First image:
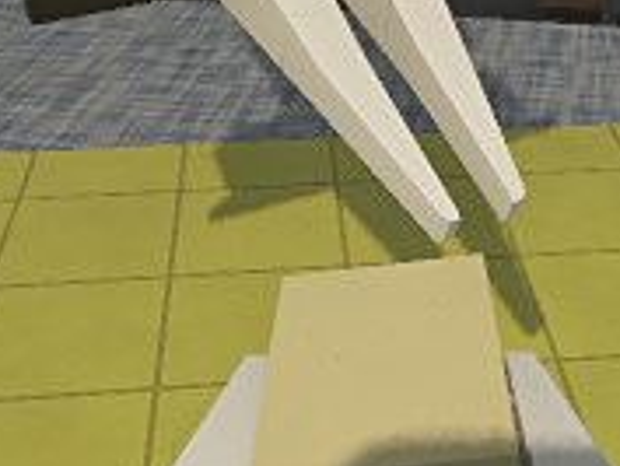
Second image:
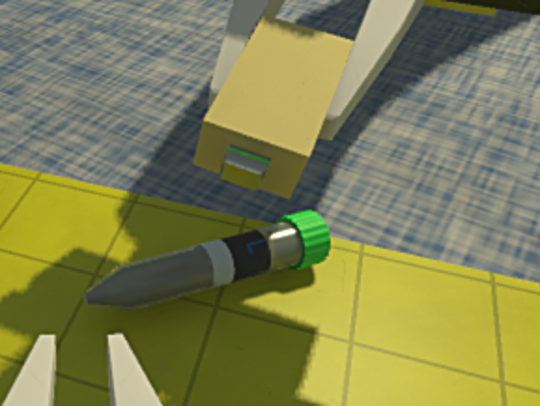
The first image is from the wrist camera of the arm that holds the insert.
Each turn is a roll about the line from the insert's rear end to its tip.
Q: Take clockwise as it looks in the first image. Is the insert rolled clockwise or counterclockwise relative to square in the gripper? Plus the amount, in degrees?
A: counterclockwise, 7°
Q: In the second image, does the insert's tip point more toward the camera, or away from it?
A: toward
